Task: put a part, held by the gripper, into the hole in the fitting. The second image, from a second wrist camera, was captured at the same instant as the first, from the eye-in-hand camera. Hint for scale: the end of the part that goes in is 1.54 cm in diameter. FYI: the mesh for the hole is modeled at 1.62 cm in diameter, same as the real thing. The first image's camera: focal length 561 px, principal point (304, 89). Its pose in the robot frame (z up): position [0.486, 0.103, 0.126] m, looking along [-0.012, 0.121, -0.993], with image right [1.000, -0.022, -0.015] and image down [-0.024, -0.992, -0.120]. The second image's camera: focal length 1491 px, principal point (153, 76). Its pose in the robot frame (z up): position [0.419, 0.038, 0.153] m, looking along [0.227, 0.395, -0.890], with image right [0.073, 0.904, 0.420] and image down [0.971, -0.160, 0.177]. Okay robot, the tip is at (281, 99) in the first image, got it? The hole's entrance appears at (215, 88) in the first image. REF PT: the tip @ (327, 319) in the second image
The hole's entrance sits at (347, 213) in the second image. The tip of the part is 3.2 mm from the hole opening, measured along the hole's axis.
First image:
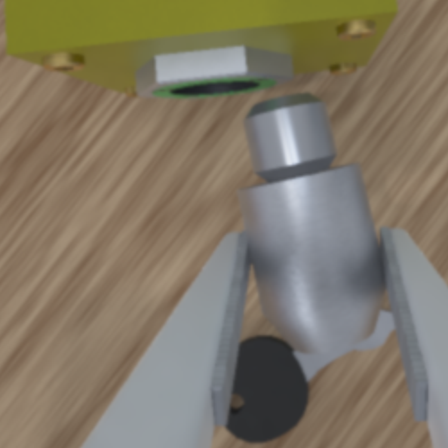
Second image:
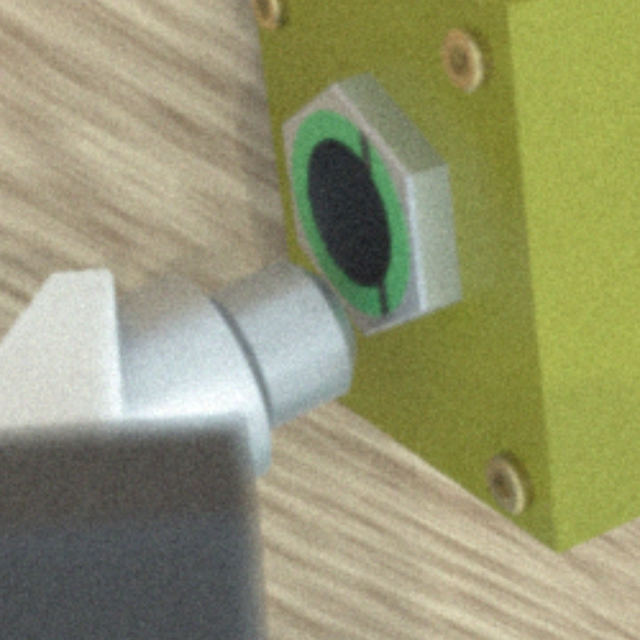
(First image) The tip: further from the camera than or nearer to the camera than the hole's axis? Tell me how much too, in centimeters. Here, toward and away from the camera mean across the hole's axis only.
Further, 0.04 cm
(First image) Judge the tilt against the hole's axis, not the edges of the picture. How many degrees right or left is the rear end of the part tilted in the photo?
6.3° right.
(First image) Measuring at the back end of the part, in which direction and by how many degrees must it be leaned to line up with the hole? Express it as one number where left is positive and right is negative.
+6.3°
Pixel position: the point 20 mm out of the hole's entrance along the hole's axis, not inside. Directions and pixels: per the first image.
(225, 201)
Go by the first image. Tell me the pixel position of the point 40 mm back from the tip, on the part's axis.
(331, 324)
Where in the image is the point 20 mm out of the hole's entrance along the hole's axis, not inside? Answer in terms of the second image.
(176, 269)
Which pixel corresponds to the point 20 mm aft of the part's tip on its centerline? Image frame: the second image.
(162, 398)
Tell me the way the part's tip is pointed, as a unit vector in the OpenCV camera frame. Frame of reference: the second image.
[0.87, -0.35, 0.34]
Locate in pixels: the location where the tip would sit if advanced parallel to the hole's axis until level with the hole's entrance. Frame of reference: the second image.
(352, 310)
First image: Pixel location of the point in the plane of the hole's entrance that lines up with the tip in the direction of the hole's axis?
(280, 82)
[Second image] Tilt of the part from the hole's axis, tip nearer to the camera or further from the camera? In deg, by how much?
Nearer, 3.0°
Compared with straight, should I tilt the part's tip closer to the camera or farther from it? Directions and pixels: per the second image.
Farther from the camera.
